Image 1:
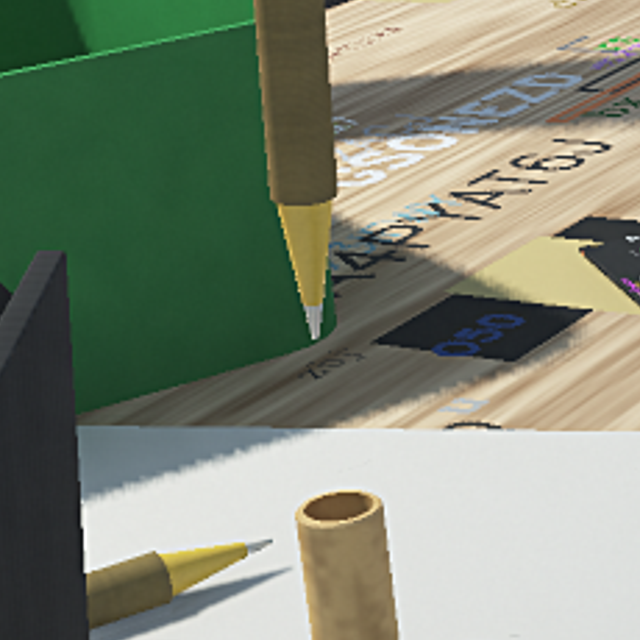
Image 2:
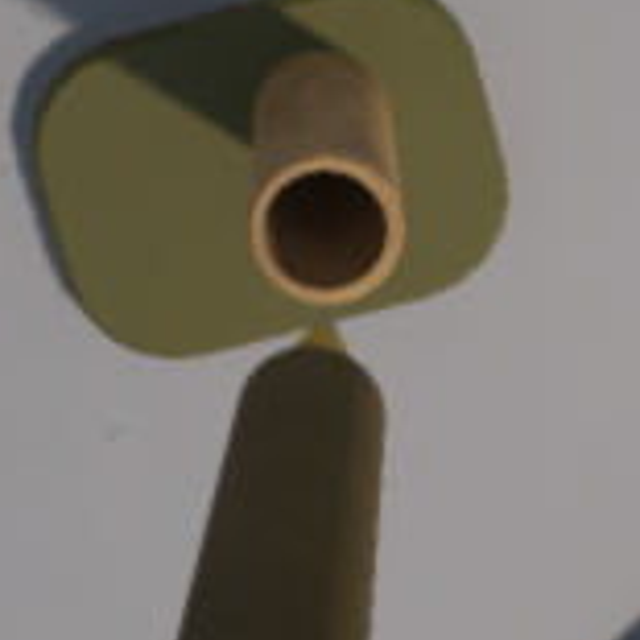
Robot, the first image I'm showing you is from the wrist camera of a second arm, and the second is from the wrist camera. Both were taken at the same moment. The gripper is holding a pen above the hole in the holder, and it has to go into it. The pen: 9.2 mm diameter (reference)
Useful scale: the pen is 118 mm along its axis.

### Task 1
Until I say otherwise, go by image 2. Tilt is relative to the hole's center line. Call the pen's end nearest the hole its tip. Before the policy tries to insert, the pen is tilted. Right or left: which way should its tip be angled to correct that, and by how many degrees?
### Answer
Left, 3 degrees
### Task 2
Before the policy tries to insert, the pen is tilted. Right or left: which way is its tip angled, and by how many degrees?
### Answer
Right, 3 degrees
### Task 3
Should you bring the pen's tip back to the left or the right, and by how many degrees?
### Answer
The left, 3°
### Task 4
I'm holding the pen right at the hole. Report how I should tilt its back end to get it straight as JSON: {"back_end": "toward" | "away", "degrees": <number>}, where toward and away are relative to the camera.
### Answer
{"back_end": "away", "degrees": 3}
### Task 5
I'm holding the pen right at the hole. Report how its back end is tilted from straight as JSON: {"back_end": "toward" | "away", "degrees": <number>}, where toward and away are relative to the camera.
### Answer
{"back_end": "toward", "degrees": 3}
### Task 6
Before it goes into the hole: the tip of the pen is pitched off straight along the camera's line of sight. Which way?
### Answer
Away from the lens
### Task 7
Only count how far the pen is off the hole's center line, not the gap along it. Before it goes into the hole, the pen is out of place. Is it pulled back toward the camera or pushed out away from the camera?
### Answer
Pulled back
